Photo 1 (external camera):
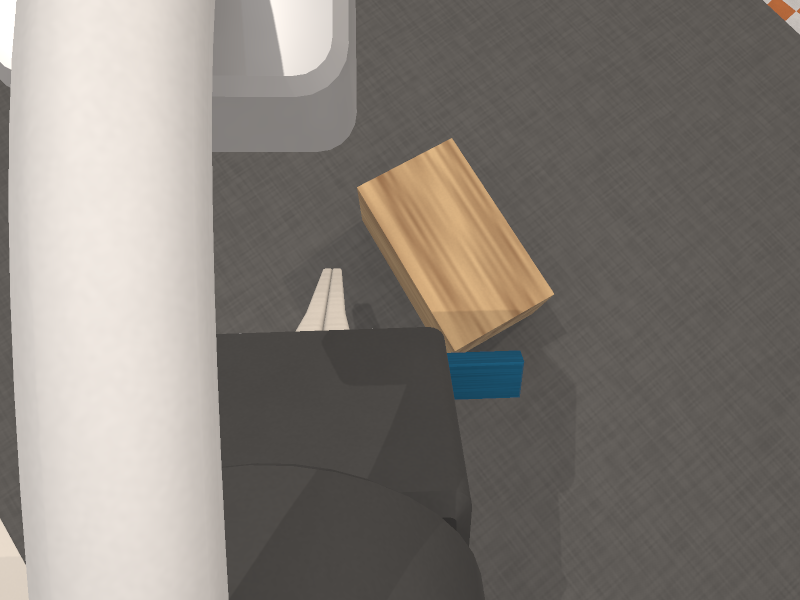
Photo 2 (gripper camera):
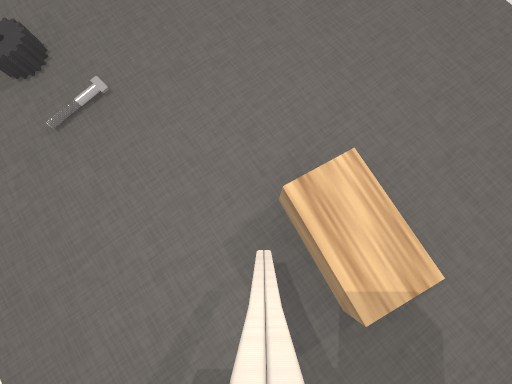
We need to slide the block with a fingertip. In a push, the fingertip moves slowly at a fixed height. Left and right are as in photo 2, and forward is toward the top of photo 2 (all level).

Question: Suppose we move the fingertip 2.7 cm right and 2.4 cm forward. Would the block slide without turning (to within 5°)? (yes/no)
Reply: no

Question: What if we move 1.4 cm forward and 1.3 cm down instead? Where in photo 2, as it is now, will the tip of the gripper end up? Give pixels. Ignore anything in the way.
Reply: [263, 227]

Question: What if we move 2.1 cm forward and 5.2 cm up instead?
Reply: [263, 181]

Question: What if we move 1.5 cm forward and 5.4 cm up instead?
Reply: [263, 197]

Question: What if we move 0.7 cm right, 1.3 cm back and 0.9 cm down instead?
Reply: [278, 279]
